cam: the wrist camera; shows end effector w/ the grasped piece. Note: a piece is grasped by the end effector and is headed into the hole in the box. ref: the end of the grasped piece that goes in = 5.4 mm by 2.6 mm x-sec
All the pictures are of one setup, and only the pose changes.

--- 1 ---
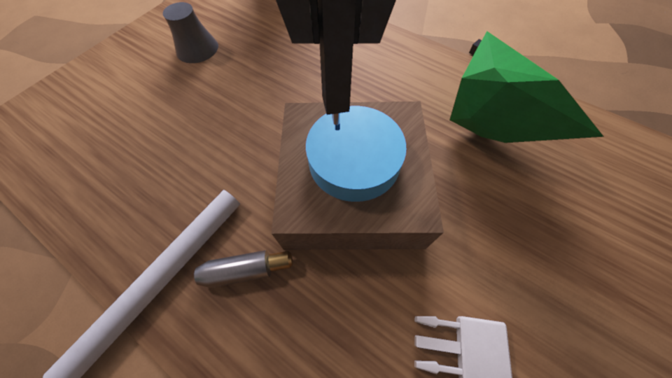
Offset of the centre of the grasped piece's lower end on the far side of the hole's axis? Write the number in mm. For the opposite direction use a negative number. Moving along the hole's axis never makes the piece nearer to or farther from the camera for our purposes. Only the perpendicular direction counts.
-24.8
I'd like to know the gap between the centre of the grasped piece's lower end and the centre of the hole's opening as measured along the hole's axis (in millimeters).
34.7 mm

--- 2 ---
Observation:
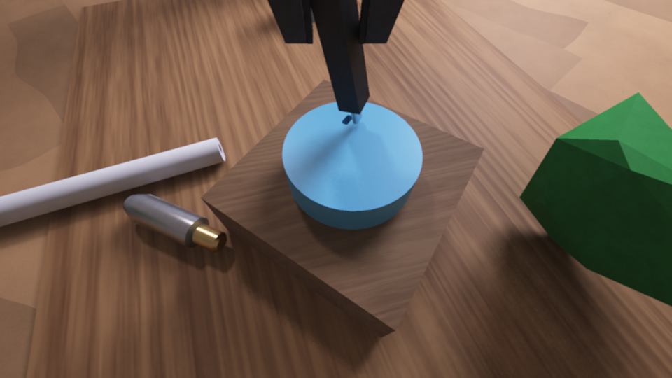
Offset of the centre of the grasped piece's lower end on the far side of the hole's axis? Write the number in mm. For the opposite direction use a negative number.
-1.7
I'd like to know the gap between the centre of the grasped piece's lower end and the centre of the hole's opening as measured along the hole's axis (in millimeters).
2.2 mm

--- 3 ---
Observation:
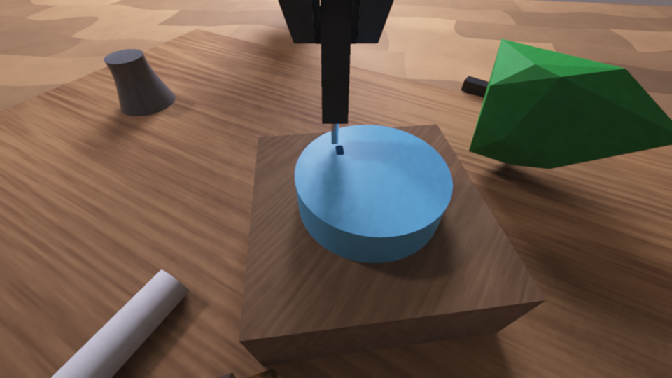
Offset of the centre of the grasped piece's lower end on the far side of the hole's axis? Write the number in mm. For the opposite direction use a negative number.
1.3
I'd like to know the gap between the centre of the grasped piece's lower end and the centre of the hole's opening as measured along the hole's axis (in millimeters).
2.9 mm

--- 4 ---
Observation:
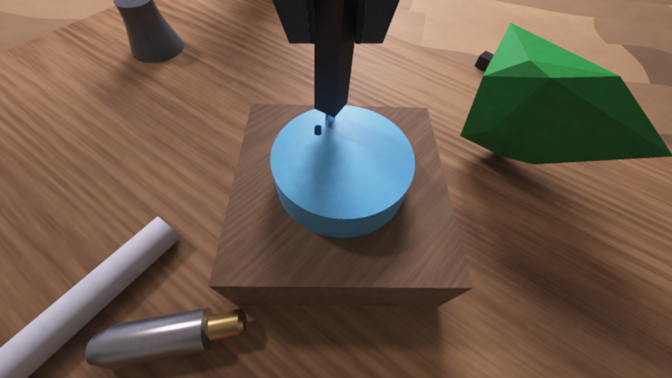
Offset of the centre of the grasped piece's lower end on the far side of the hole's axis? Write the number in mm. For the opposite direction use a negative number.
4.1
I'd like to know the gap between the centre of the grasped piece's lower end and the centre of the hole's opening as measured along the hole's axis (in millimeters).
0.2 mm

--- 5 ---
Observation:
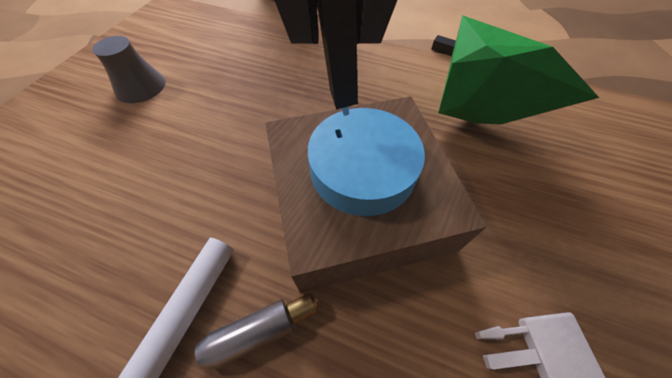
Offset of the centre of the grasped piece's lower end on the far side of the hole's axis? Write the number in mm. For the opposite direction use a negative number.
-4.2
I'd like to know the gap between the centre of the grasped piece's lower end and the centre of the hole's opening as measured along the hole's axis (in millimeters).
18.5 mm

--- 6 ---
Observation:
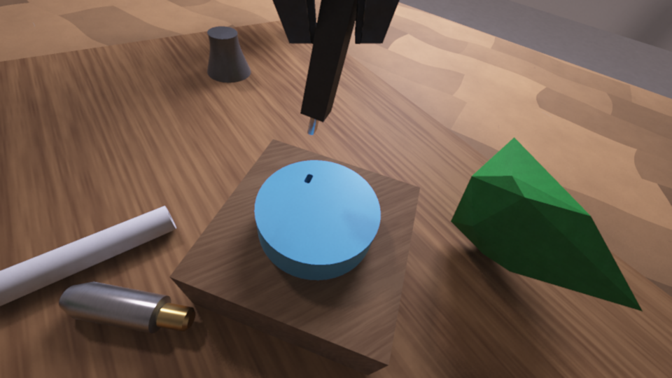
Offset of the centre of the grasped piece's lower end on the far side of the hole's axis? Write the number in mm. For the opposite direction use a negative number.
0.1
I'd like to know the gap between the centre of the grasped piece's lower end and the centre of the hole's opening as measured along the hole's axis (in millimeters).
27.7 mm

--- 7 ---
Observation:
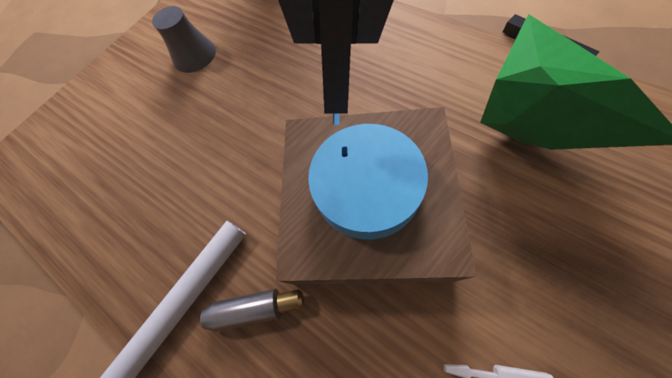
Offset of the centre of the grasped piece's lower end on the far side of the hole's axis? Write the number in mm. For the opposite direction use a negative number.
2.8
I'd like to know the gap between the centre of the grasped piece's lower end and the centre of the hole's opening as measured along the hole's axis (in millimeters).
21.6 mm

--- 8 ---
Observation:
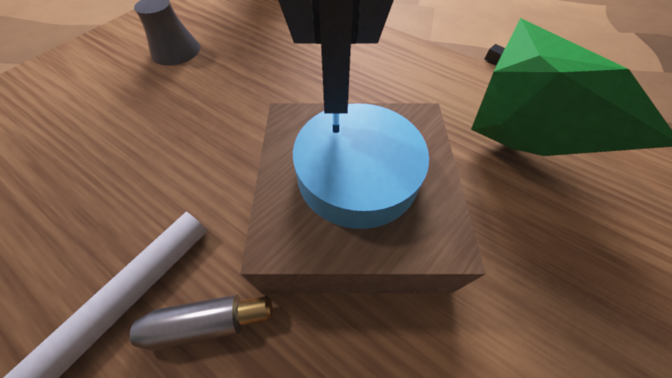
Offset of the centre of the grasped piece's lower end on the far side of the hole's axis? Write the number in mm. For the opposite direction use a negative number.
0.0
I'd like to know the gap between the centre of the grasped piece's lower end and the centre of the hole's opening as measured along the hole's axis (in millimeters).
4.3 mm
